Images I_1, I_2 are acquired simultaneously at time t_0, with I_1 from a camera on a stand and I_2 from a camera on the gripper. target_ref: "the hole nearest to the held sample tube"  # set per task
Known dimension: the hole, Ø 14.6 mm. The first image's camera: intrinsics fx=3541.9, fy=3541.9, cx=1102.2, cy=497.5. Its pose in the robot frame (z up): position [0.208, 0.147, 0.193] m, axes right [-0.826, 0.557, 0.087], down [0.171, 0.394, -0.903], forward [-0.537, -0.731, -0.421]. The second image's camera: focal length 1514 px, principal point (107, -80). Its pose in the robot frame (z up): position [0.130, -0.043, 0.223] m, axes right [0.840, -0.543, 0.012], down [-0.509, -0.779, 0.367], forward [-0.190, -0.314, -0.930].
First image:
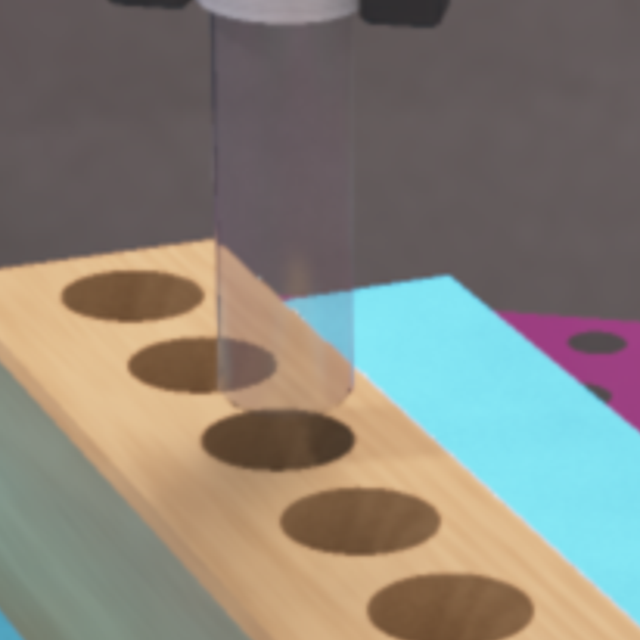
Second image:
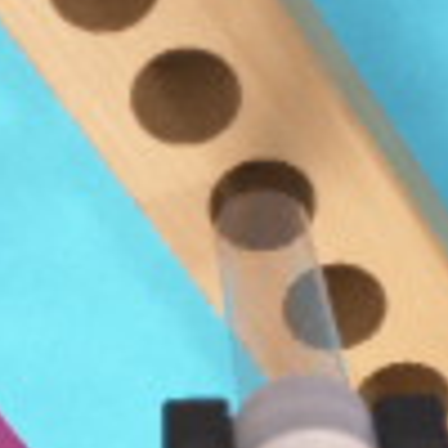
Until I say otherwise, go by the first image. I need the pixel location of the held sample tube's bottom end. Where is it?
(286, 394)
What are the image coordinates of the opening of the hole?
(278, 439)
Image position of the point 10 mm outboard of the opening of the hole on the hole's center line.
(277, 343)
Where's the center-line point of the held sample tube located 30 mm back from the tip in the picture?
(282, 96)
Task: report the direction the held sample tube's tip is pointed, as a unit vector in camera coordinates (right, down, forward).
[-0.09, 0.90, 0.43]
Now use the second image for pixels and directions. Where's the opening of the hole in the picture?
(262, 205)
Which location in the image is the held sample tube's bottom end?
(260, 227)
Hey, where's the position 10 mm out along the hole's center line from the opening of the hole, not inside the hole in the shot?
(271, 247)
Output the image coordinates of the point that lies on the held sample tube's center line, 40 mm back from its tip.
(300, 434)
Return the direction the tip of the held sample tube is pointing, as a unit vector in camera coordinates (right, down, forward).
[-0.01, -0.36, 0.93]
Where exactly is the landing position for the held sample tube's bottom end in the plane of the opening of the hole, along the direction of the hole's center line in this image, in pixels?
(257, 208)
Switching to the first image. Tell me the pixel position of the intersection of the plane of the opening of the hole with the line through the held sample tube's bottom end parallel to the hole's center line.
(286, 438)
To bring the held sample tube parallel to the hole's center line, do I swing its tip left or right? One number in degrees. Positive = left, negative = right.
0.1
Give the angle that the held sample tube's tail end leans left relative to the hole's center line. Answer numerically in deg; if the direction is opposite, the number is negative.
0.1
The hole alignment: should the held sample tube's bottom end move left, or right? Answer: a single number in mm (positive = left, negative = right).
1
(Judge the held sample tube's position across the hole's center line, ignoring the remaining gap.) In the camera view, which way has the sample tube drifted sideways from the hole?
To the right
